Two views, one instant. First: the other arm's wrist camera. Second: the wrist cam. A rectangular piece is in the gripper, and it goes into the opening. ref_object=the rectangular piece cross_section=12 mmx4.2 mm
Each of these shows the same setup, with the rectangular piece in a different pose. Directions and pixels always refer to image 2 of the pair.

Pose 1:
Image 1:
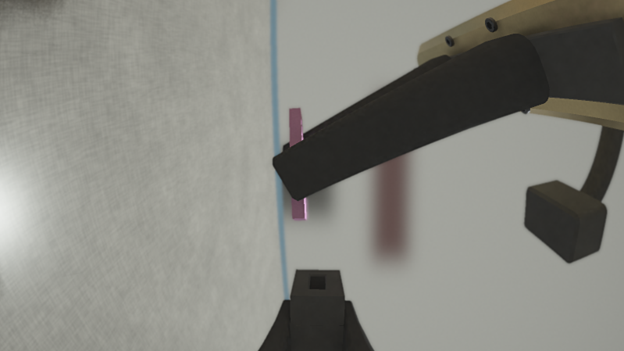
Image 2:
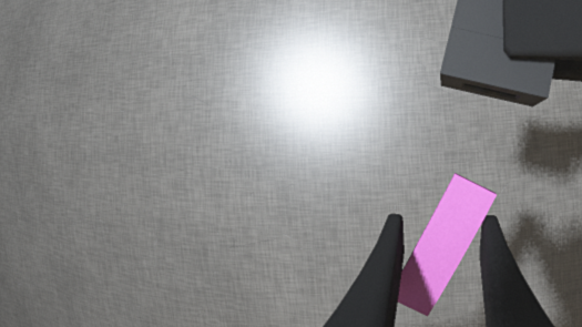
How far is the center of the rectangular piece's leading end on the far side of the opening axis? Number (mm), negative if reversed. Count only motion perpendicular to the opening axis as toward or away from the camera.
7

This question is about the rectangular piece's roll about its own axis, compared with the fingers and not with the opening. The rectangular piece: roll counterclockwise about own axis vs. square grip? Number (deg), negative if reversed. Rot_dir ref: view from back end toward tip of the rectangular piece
2
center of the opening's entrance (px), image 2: (490, 91)
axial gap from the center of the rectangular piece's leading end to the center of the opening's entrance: 23 mm

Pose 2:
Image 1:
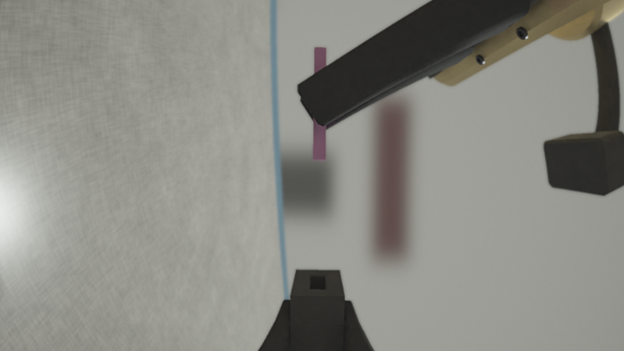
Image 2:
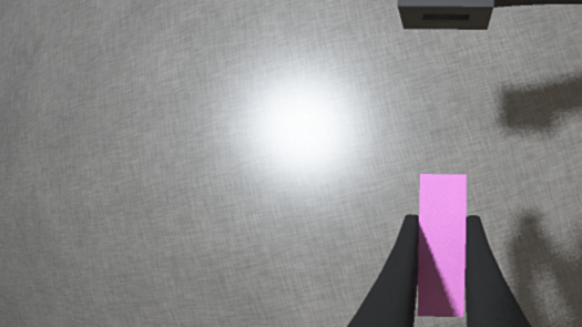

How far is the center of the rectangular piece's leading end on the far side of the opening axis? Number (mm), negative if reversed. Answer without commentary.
0

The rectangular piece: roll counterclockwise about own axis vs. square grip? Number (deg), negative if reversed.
0
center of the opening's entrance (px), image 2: (445, 18)
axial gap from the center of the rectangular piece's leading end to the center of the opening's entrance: 44 mm

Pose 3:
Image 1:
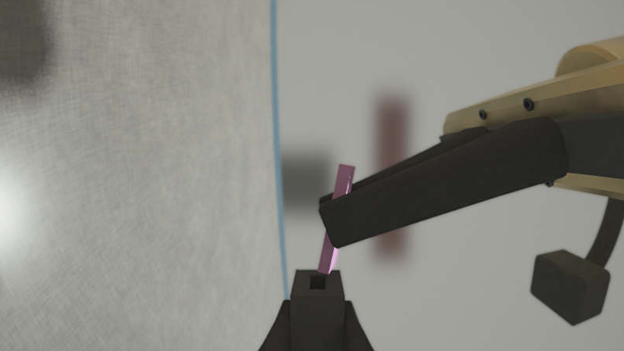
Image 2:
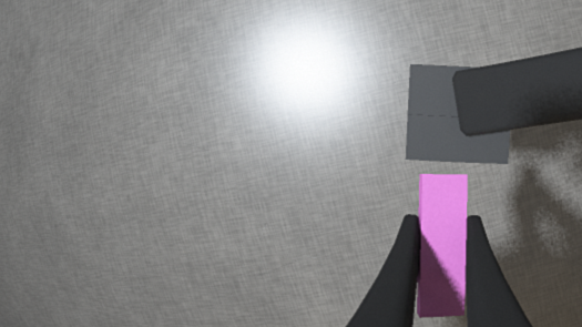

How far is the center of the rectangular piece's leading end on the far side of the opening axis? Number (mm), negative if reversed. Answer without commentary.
-3

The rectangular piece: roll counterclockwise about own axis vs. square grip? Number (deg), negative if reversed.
-14
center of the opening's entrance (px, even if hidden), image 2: (456, 157)
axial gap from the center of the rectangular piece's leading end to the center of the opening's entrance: 4 mm

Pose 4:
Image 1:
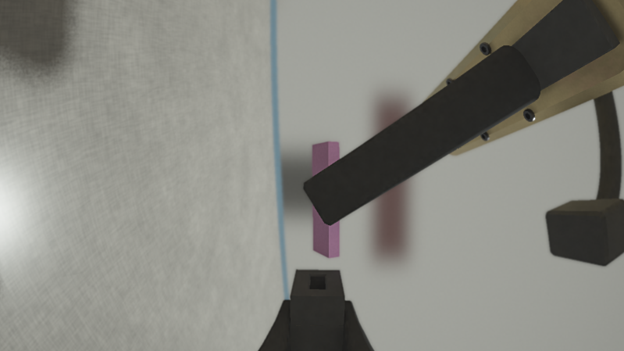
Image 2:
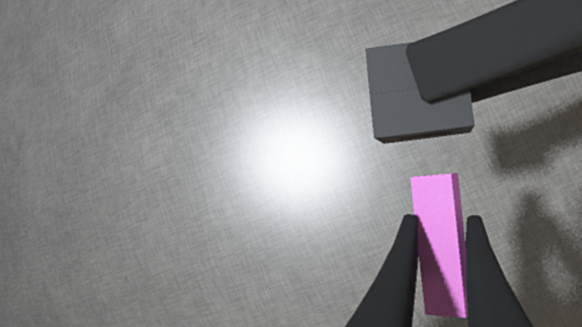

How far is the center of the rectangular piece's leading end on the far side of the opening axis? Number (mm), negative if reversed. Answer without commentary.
-3

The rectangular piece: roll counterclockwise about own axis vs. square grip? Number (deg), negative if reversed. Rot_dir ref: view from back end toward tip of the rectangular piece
27
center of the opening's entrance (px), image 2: (425, 135)
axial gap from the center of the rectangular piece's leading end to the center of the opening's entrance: 11 mm

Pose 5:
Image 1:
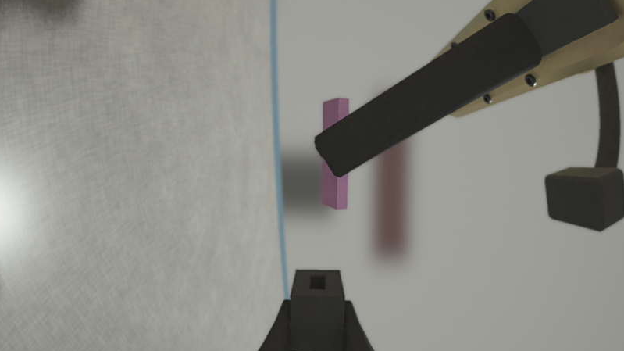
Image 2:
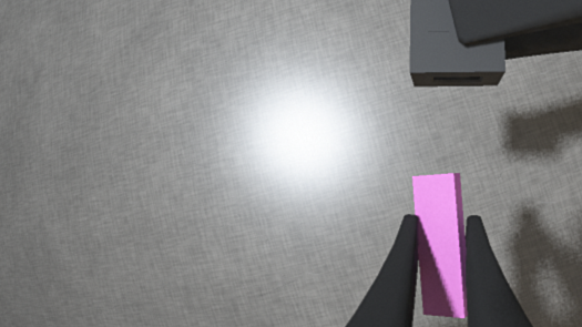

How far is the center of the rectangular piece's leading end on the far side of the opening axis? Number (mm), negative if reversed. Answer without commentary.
-6

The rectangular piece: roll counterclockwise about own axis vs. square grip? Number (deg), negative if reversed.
26
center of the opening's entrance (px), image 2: (456, 79)
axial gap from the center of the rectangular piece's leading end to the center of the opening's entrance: 27 mm

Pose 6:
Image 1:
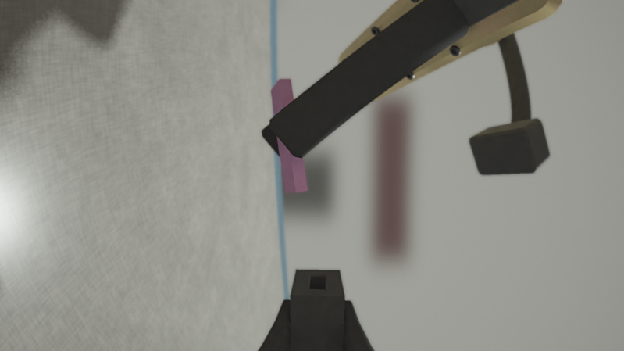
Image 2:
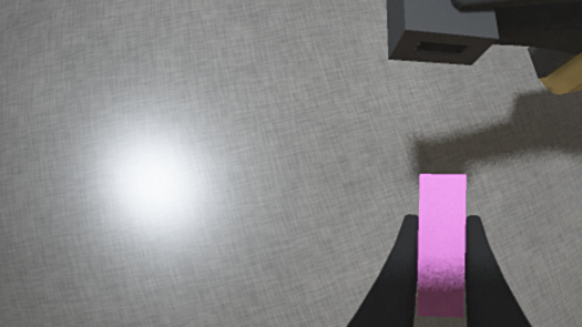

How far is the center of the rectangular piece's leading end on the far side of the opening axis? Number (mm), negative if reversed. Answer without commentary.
7

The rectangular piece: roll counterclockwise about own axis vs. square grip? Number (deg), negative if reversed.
3
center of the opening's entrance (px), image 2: (442, 49)
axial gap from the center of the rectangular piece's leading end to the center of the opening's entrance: 33 mm
